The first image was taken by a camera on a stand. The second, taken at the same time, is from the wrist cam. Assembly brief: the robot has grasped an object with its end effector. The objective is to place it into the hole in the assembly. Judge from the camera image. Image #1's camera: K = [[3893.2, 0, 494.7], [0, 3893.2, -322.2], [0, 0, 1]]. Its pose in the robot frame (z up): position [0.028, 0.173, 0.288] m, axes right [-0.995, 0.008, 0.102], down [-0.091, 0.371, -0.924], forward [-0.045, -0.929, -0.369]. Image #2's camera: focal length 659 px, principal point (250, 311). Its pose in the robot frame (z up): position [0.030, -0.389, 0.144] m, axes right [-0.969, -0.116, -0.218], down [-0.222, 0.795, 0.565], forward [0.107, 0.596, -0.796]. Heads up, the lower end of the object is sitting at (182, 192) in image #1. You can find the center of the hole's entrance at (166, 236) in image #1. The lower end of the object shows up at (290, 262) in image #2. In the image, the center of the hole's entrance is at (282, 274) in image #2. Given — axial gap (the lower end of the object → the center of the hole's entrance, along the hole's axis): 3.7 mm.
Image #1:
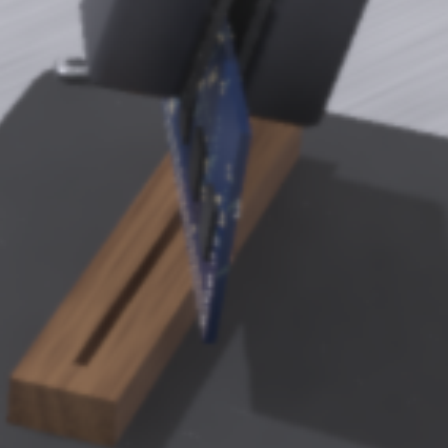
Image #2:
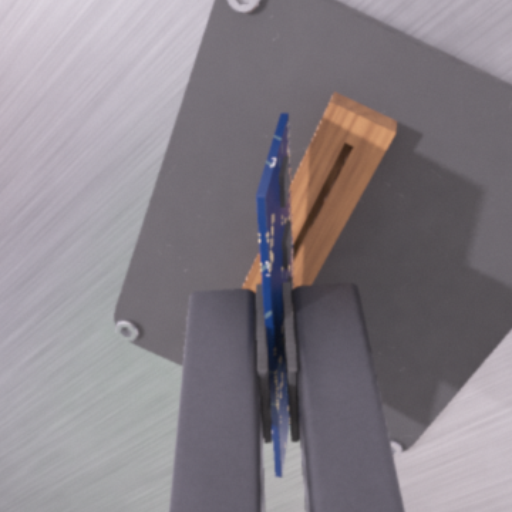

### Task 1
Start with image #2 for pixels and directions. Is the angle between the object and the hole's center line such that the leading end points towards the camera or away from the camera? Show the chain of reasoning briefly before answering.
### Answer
If it were straight, the object would be seen about 32° from end-on
It's seen about 35° from end-on
Its rear end leans 35 - 32 = 3° away from the camera, so its leading end points towards the camera
Final answer: towards
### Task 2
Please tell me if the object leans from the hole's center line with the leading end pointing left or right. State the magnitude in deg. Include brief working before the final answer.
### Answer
Leading end at (290, 262)
30 mm back along its center line: (273, 350)
If it were straight, that would be at (263, 340)
The difference has a component of 12.1 px right
At about 5.13 px/mm, that's 12.1 / 5.13 = 2.4 mm
Its rear end leans asin(2.4 / 30) = 5° that way, so its leading end points left
Final answer: left, 5°
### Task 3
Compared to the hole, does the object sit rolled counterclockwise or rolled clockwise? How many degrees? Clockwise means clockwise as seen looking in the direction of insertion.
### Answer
counterclockwise, 24°
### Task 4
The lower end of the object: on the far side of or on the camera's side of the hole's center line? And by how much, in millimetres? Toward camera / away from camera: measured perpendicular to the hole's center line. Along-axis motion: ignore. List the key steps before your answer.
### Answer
Image #2: leading end at (290, 262), hole at (282, 274)
Image #1: leading end at (182, 192), hole at (166, 236)
Let g be the gap along the axis, d the offset away from image #2's camera, and s the offset to the right in image #2
s ≈ 0.8 mm
In image #2 it looks -3.1 mm out along the axis: 0.55 g + 0.84 d = -3.1
In image #1 it looks 6.2 mm out along the axis: 0.86 g - 0.5 d - 0.08 s = 6.2
Solving: g = 3.7 mm, d = -6.1 mm
Final answer: camera's side, 6.1 mm
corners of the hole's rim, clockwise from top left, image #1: (235, 124), (248, 127), (89, 363), (74, 359)
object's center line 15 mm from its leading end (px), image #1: (197, 102)
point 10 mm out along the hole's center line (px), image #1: (171, 173)
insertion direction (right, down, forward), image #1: [-0.10, 0.92, 0.37]
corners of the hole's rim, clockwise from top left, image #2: (342, 146), (351, 150), (236, 372), (229, 369)
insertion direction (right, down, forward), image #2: [0.22, -0.57, 0.80]
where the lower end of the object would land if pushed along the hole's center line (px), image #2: (292, 254)
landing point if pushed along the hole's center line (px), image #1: (180, 216)
